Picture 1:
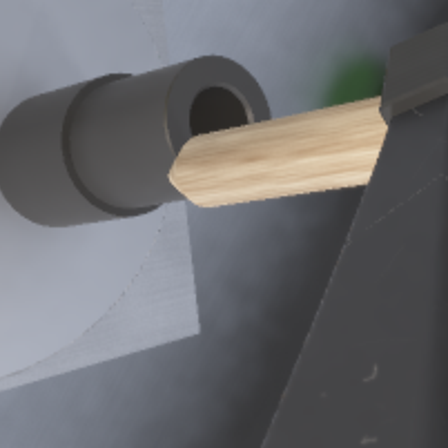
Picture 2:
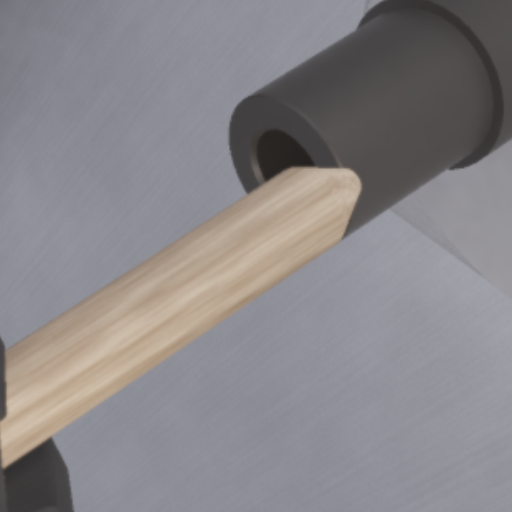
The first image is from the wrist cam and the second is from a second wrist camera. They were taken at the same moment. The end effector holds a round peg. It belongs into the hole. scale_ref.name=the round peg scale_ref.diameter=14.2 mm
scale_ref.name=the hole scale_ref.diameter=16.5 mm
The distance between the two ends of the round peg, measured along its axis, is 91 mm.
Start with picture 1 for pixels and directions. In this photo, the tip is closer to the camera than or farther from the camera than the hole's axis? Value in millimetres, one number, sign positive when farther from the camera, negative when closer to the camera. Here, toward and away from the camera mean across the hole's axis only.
-16
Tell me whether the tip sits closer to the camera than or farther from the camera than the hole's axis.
Closer
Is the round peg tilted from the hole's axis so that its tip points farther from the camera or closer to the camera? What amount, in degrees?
0°
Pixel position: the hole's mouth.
[222, 123]
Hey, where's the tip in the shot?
[178, 175]
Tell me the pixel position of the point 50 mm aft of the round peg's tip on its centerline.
[368, 141]
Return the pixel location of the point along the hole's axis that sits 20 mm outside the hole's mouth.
[289, 108]
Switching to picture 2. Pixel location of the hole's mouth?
[285, 174]
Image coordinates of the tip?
[350, 181]
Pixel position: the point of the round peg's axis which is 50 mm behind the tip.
[100, 345]
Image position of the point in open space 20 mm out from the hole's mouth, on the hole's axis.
[197, 230]
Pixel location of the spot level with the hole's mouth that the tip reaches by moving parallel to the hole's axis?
[356, 177]
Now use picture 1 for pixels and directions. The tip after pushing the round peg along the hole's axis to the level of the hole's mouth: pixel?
[173, 176]
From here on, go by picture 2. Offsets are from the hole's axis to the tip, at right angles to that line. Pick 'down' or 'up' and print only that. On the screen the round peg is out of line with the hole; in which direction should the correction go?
up
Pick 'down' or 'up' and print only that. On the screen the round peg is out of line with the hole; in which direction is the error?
down
